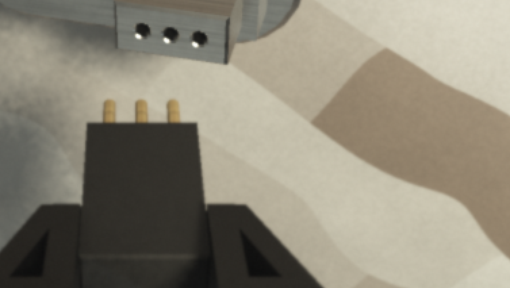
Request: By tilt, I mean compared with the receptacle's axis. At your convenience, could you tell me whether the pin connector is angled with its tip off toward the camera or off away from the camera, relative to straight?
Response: Away

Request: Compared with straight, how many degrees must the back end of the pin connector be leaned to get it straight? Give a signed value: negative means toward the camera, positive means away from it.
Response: +15°

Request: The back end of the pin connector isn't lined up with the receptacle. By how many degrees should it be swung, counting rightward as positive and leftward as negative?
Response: -11°

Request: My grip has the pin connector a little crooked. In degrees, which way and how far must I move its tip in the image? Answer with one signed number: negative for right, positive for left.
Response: -11°

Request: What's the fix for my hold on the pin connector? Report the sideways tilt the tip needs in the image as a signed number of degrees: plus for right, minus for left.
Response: 11°
